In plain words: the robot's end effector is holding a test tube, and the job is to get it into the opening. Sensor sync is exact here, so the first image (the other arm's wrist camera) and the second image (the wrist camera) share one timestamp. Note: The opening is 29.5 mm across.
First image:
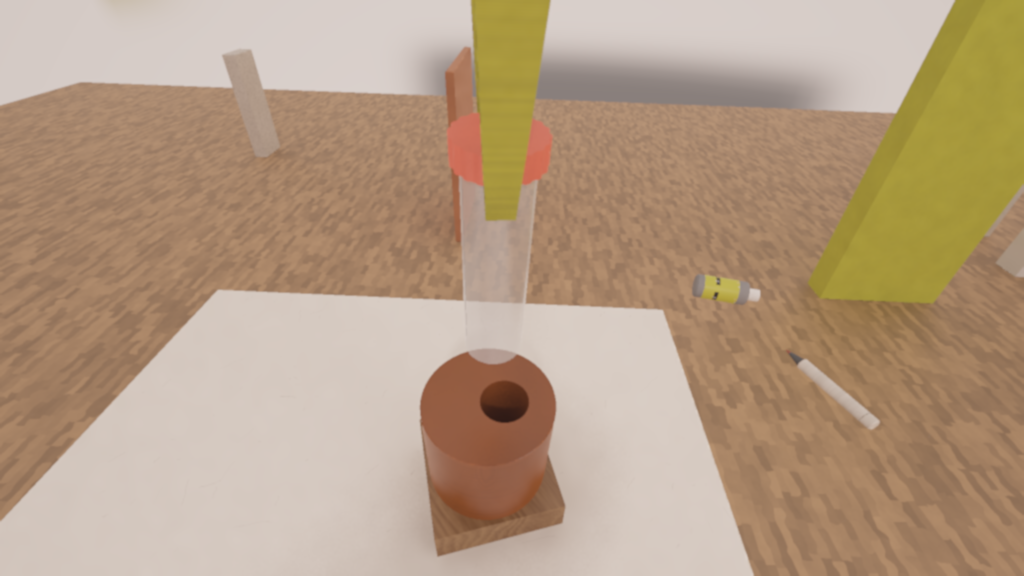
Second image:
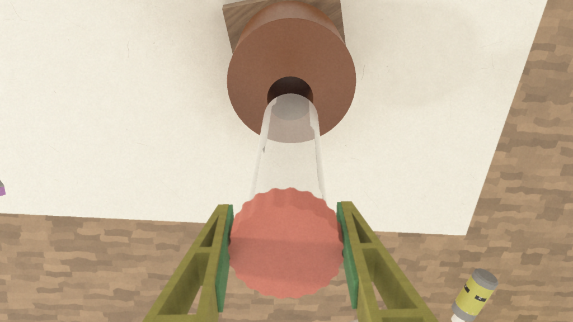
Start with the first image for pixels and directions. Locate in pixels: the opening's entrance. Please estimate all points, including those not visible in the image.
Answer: (504, 400)

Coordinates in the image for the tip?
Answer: (493, 342)

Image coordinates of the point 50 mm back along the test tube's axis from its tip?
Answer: (495, 269)

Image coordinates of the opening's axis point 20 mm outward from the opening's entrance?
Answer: (505, 380)

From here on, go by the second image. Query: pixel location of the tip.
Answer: (290, 118)

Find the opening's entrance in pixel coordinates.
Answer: (290, 98)

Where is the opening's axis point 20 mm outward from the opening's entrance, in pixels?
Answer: (290, 110)

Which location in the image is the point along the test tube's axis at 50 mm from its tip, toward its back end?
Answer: (289, 162)

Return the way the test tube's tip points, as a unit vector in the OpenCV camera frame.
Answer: [0.03, -0.45, 0.89]

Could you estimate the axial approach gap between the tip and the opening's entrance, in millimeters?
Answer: 53.5 mm

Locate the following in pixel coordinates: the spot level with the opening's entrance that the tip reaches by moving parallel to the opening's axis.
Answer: (289, 87)

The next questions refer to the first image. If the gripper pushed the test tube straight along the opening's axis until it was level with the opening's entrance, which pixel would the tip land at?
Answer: (491, 401)

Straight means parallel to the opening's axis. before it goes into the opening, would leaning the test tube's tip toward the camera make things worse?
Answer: no

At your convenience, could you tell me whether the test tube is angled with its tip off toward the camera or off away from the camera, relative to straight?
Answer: Away

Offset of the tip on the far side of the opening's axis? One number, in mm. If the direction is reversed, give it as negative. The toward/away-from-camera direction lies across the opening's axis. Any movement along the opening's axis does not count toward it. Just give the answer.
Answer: -1.0

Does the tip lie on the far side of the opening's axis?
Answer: no
